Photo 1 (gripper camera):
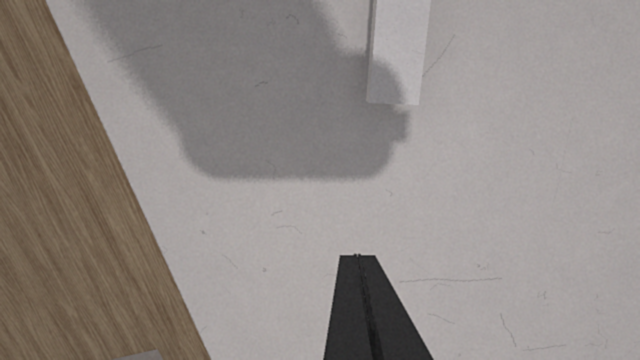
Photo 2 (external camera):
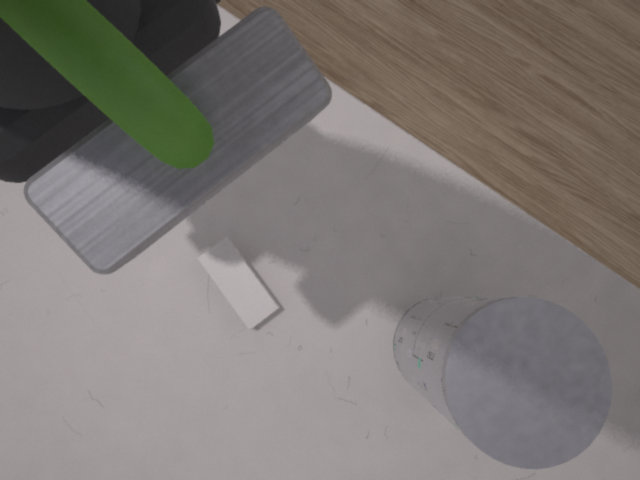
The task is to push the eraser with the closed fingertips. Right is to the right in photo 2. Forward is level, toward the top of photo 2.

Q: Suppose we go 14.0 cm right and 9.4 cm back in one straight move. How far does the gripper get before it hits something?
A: About 15.8 cm
